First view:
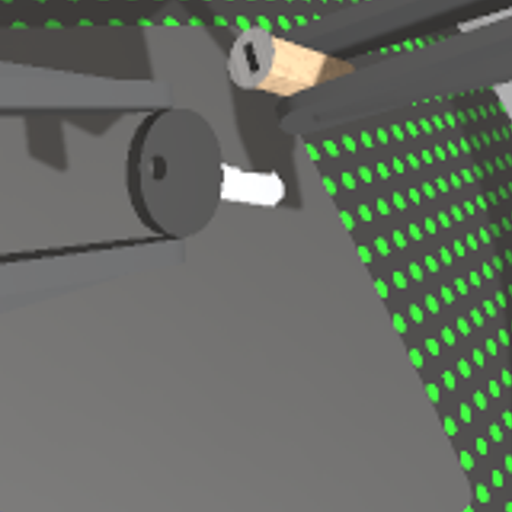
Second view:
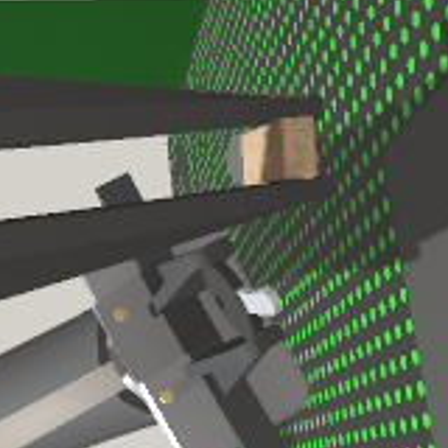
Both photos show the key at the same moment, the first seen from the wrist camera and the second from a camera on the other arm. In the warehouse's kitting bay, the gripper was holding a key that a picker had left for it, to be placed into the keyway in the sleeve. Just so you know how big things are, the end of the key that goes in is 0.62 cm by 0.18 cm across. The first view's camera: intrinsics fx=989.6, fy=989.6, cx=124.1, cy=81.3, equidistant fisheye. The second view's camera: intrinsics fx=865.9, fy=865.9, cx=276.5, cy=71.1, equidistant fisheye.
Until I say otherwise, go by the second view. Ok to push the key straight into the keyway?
No. Swing the key's back end 6° right and 5° toward the top of the picture, pivoting on its tip. Roll it 26° counterclockwise, as seen from its back end. Shift the key 4.1 mm left and 27.8 mm toward the top of the picture. Then guide it straight in.
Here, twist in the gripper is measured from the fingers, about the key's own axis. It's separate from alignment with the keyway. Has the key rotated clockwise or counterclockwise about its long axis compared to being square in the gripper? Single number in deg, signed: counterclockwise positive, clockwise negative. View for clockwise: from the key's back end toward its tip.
-2
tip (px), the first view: (279, 190)
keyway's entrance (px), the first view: (251, 57)
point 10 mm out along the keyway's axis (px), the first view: (214, 46)
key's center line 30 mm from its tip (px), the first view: (171, 171)
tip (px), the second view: (275, 299)
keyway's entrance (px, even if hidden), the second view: (256, 159)
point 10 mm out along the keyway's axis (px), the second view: (245, 162)
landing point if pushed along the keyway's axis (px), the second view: (276, 300)
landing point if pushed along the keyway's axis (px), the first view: (282, 190)
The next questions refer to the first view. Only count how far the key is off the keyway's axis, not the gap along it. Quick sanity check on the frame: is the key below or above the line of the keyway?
Below
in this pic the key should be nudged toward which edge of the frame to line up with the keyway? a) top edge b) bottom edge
a
